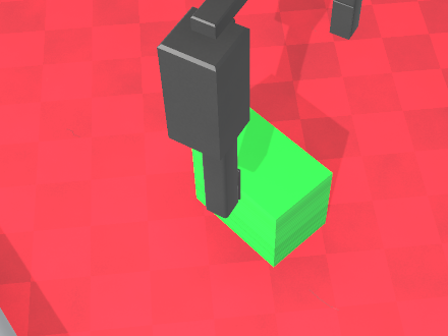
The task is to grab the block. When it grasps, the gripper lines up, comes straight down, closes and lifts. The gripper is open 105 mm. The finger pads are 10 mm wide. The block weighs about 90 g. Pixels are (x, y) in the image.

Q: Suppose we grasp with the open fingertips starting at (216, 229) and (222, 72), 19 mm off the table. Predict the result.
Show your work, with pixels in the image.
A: Way in: clear.
The fingers overlap it by 25 mm from their tips.
They meet a corner or a slope.
That's too steep for friction to hold.
Answer: It slips out as the fingers close.
